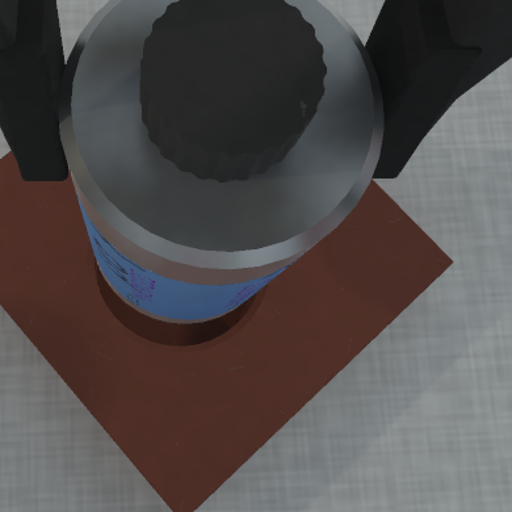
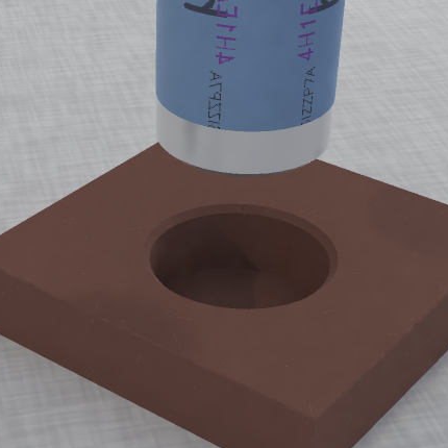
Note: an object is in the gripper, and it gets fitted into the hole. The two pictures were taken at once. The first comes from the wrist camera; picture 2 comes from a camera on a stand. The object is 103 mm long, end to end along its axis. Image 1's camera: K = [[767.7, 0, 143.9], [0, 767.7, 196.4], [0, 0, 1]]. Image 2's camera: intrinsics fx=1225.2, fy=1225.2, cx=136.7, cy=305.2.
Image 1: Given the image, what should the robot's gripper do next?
It's lined up and straight, so guide it straight in.
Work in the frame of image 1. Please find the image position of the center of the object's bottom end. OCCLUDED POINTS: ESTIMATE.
[183, 232]
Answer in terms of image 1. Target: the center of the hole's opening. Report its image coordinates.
[178, 259]
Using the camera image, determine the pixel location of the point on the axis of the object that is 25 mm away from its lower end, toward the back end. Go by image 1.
[189, 210]
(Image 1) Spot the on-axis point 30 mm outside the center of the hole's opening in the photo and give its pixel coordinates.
[185, 240]
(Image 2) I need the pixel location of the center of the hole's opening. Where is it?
[239, 253]
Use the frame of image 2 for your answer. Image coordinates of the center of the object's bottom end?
[242, 138]
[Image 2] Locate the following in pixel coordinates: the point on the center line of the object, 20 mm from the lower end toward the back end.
[246, 68]
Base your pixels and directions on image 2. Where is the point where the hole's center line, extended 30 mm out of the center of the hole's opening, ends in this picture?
[245, 157]
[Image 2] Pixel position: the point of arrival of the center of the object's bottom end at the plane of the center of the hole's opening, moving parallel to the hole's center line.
[235, 251]
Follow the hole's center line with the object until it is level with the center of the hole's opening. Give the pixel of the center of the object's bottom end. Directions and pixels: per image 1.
[175, 256]
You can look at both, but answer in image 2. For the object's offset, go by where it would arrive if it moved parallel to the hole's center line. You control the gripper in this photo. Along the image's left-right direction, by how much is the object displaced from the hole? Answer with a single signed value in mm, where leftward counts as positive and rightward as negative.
+1.1 mm
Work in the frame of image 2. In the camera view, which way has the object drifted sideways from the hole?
To the left
